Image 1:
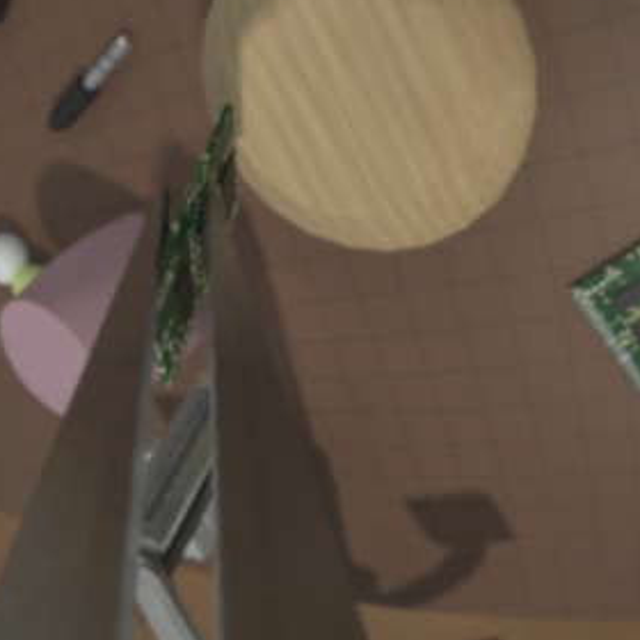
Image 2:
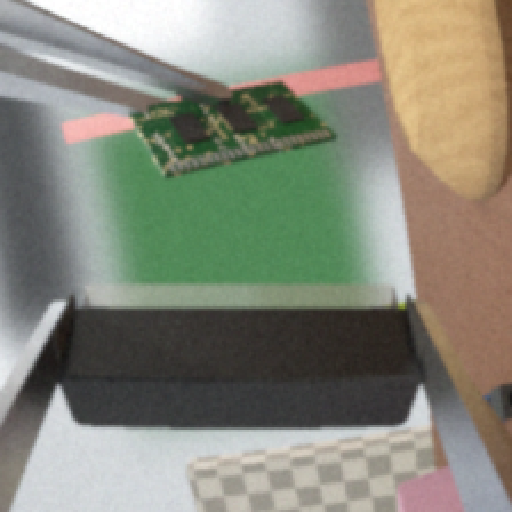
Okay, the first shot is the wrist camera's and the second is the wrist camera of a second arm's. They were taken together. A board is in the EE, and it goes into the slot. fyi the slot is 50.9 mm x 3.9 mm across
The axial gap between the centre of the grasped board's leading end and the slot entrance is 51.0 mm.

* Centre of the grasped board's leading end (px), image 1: (204, 288)
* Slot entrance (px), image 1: (184, 448)
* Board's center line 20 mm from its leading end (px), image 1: (196, 236)
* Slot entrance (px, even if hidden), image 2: (240, 306)
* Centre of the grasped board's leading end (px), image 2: (255, 156)
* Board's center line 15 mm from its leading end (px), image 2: (231, 127)
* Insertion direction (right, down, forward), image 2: [0.00, 0.69, -0.72]
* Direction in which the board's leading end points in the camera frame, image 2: [0.41, 0.63, -0.66]
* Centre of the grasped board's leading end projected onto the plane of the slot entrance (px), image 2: (257, 307)
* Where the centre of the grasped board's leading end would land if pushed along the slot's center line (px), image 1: (188, 439)

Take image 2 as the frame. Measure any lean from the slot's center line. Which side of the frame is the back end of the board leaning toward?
Left

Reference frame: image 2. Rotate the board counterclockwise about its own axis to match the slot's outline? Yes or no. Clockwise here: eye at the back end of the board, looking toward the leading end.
No

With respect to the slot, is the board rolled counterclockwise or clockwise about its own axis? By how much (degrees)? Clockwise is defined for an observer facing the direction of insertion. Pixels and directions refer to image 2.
3 degrees counterclockwise

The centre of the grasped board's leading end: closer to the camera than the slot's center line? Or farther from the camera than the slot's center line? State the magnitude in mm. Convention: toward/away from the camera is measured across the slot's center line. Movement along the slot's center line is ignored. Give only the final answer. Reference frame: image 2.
0.2 mm farther

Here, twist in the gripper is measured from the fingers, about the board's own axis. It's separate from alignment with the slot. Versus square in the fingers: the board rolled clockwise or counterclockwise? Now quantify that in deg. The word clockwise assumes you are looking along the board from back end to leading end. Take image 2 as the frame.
18 degrees clockwise
